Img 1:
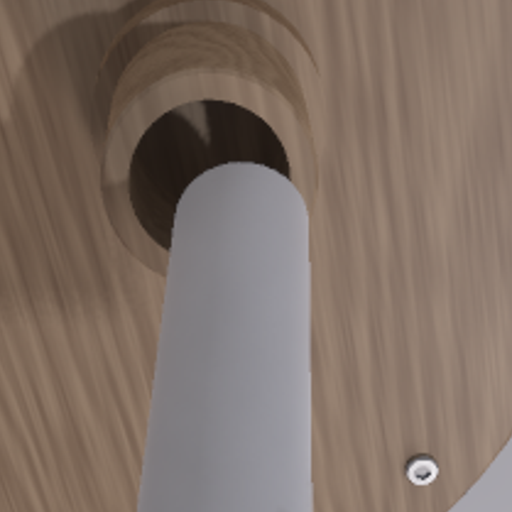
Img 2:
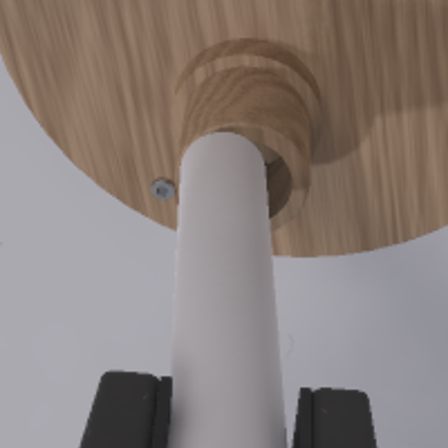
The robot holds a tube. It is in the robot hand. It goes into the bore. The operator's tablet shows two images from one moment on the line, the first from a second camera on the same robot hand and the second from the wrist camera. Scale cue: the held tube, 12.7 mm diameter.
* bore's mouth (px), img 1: x=209, y=184
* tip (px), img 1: x=241, y=226
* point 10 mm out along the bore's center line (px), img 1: x=210, y=222
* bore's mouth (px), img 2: x=242, y=183
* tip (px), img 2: x=223, y=171
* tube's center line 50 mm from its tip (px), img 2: x=225, y=354
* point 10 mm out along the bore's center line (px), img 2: x=239, y=220
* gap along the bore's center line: 2 mm
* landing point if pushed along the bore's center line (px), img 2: x=223, y=163
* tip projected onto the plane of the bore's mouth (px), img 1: x=240, y=217
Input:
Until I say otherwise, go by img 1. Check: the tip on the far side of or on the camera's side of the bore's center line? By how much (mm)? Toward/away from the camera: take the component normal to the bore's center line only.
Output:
far side, 3 mm
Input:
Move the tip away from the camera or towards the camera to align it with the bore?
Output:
towards
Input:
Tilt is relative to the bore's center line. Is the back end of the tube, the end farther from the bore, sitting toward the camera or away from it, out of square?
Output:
Away from it
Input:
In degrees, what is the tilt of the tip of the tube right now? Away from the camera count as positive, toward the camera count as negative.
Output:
-7.9°
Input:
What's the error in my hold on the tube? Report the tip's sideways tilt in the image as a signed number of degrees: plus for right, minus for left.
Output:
3.3°
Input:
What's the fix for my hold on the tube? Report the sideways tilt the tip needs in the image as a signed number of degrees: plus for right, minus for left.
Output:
-3.3°
